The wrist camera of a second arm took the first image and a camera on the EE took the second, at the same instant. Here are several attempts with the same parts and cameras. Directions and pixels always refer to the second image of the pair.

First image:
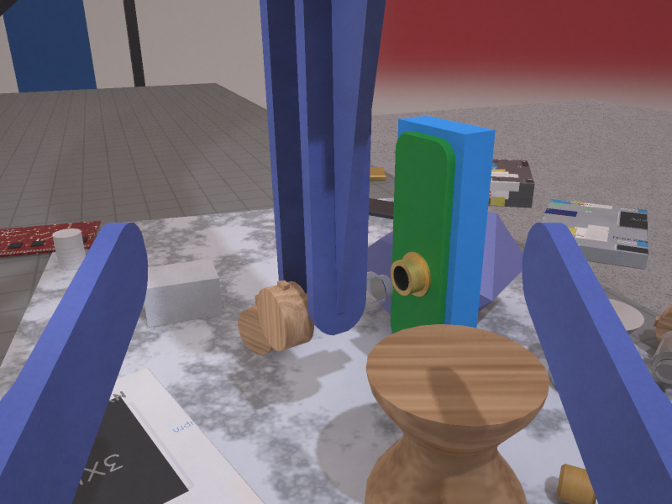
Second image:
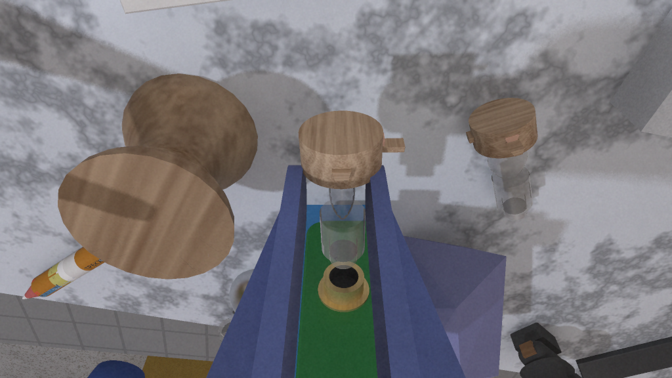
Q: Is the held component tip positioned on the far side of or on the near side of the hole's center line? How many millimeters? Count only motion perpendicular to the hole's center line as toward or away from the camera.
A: 1.5 mm to the far side
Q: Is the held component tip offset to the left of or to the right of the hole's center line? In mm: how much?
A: 0.2 mm left
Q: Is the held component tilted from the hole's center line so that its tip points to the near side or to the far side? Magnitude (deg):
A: 0°
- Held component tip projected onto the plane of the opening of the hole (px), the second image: (343, 272)
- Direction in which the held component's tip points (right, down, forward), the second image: [0.02, 0.78, 0.62]

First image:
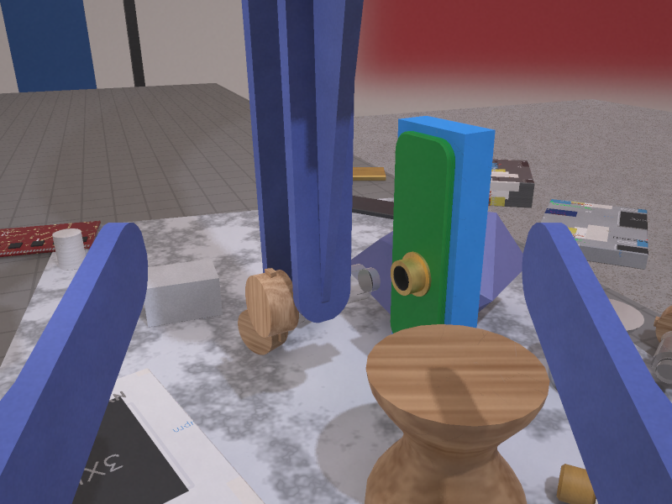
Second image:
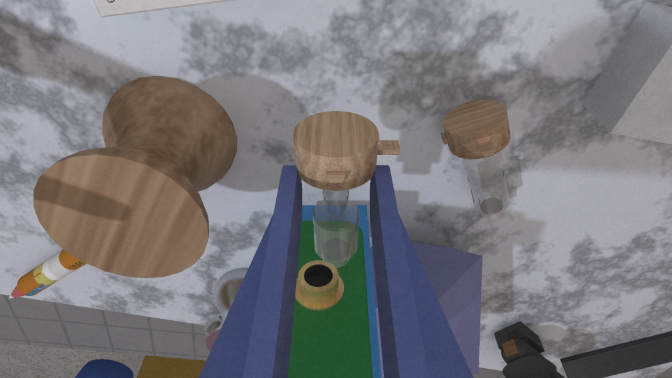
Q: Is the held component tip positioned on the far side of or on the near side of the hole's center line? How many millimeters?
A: 0.3 mm to the far side
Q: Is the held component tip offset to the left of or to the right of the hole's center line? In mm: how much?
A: 6.1 mm right
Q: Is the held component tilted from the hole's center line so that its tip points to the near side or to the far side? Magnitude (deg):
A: 2° to the far side
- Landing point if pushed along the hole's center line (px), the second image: (335, 274)
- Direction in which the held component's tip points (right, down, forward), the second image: [0.00, 0.76, 0.64]

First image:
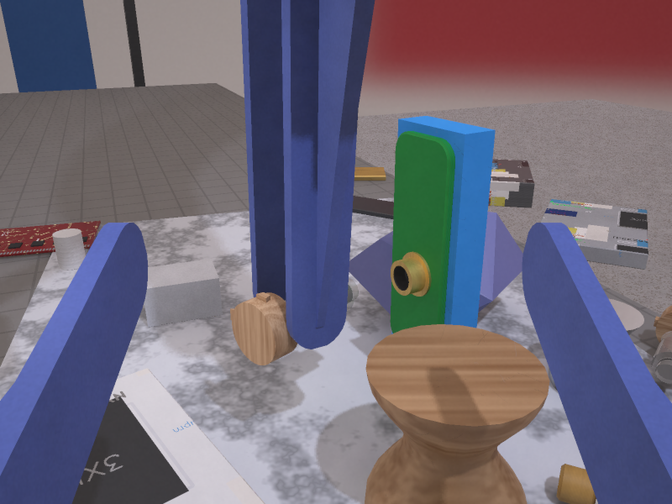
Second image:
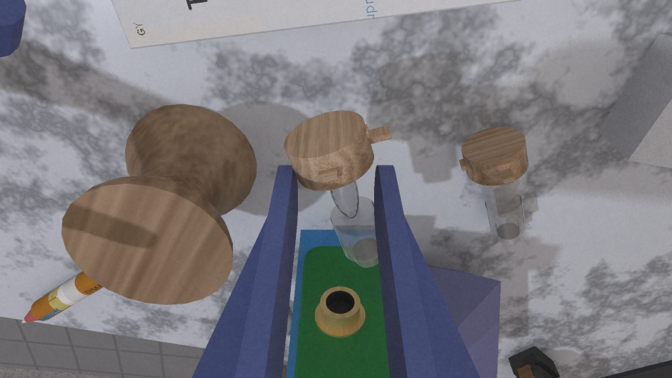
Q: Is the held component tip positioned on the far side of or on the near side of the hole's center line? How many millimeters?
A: 4.7 mm to the far side
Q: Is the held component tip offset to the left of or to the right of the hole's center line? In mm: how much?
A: 9.2 mm right
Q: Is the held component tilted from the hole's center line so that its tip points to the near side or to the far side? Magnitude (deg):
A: 3° to the far side
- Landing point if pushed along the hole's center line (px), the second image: (366, 292)
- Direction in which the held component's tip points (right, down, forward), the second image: [0.29, 0.76, 0.59]

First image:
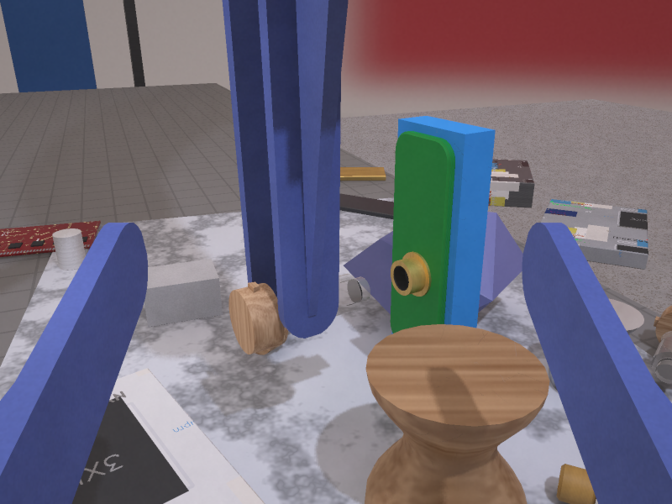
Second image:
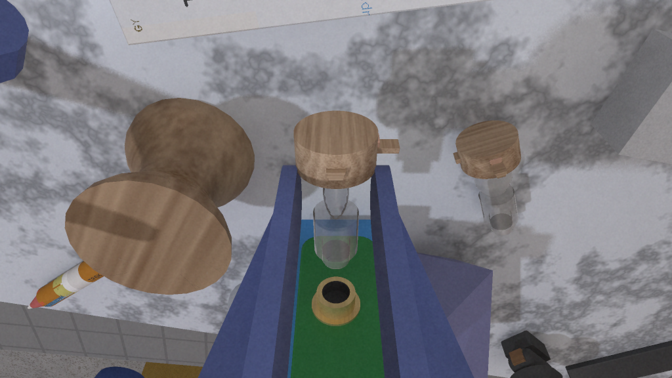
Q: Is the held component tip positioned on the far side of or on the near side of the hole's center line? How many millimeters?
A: 0.0 mm
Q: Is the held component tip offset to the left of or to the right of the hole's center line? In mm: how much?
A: 0.0 mm
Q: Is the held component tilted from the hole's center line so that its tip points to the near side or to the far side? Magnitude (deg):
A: 0°
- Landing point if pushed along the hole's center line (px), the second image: (336, 291)
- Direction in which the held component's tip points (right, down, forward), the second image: [0.00, 0.78, 0.62]
